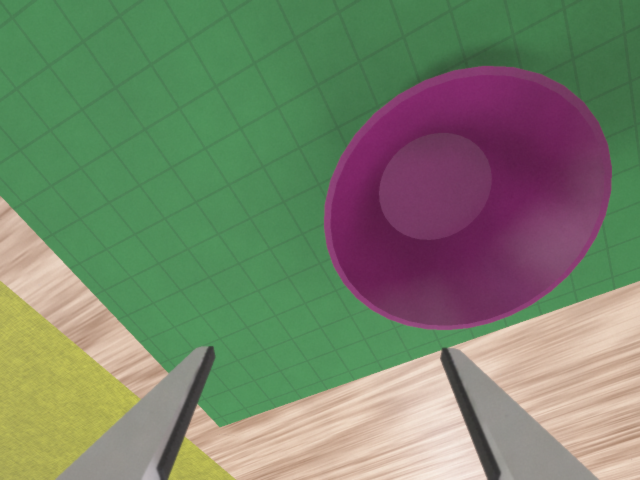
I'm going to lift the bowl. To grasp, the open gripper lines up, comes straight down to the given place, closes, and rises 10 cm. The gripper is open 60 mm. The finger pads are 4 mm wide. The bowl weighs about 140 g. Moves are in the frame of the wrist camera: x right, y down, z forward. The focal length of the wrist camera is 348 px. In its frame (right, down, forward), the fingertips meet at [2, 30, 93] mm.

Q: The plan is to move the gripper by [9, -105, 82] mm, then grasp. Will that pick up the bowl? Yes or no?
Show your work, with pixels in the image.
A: Open fingertips: [281, 90] and [401, 89]
Their height above the table: 36 mm
Way in: a finger hits the bowl at [412, 87].
Answer: No
